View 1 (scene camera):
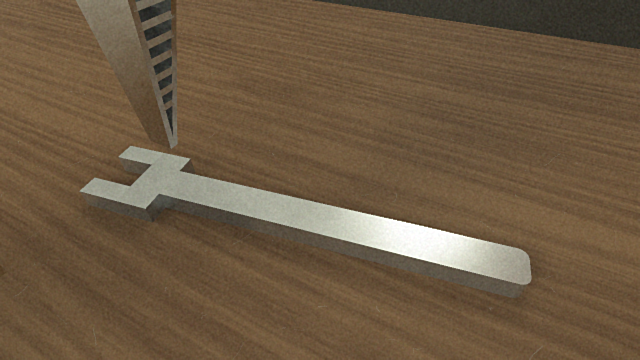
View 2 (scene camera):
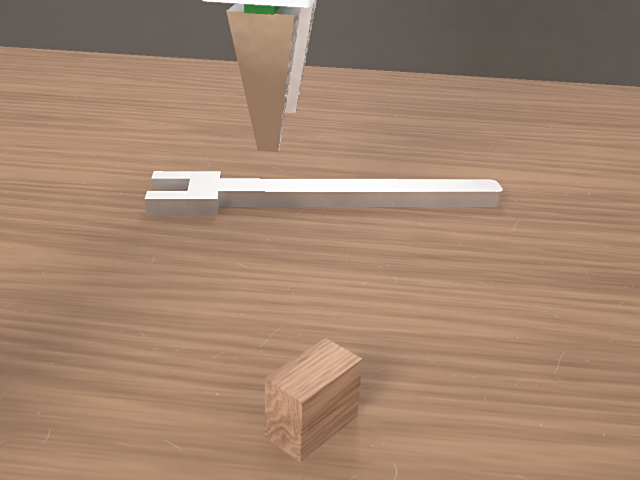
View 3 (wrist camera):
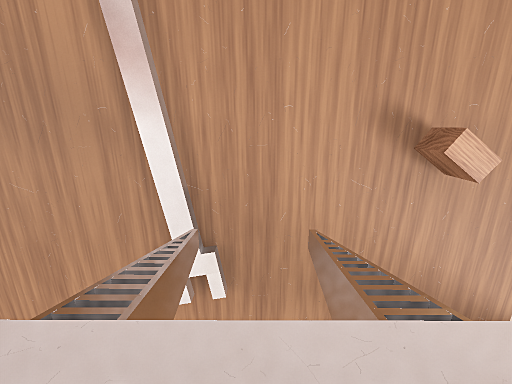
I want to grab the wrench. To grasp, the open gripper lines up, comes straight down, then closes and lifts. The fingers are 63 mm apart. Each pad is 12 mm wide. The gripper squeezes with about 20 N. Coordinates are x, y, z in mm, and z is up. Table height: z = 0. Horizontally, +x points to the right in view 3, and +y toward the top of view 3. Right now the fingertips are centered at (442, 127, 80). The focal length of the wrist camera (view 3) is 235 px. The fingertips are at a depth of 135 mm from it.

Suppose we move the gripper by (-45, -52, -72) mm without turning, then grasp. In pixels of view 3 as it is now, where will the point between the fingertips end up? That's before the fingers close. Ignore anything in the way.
(205, 253)

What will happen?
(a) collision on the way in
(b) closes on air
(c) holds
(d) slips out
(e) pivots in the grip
a

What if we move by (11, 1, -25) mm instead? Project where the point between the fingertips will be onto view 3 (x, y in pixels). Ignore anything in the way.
(270, 220)

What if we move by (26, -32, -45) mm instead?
(286, 248)

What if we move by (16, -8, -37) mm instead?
(275, 225)

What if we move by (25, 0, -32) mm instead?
(289, 217)

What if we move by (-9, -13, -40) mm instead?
(241, 229)

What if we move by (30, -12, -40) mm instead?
(293, 228)

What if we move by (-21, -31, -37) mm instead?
(226, 253)
